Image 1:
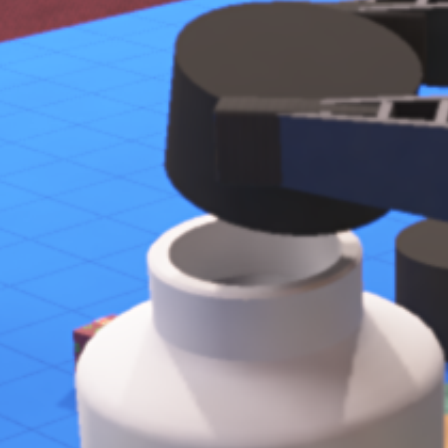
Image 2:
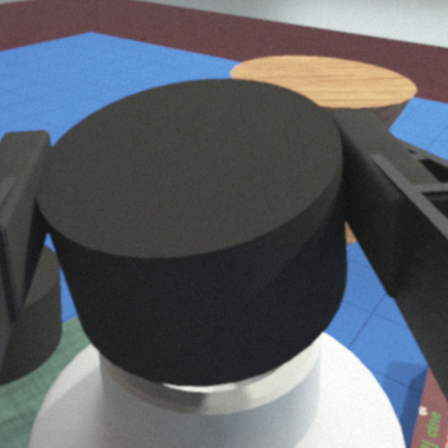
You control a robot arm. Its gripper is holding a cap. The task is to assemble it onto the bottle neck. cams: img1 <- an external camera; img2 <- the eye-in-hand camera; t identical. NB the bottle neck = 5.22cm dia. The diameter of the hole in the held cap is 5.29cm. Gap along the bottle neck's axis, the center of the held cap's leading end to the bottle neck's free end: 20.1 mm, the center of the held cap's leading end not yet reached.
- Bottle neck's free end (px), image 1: (255, 249)
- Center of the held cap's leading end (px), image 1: (283, 172)
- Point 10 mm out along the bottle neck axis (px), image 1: (253, 211)
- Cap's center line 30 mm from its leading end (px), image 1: (298, 58)
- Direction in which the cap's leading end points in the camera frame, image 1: [-0.11, 0.78, 0.62]
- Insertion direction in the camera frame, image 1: [0.04, 0.86, 0.50]
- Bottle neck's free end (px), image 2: (207, 321)
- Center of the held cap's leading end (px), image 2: (207, 266)
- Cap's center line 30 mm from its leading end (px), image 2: (185, 150)
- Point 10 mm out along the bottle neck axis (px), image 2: (206, 285)
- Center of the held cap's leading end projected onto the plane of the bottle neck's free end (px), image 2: (211, 344)
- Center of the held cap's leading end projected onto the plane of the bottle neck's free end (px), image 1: (286, 250)

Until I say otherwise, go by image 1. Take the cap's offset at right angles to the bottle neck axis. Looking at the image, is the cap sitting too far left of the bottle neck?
No

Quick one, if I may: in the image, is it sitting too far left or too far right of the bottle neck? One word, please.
right

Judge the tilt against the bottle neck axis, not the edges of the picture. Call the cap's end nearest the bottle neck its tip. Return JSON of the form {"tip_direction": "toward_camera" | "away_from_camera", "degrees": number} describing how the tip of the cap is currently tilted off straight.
{"tip_direction": "away_from_camera", "degrees": 8}

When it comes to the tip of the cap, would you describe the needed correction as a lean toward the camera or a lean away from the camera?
Toward

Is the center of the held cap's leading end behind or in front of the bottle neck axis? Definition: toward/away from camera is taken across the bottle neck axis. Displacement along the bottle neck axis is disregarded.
In front

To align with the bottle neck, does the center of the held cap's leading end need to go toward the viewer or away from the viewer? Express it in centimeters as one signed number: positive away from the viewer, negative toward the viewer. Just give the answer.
0.11

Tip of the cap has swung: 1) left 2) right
1

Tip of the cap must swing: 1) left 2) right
2

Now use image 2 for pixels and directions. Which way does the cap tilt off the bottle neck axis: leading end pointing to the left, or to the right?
Right
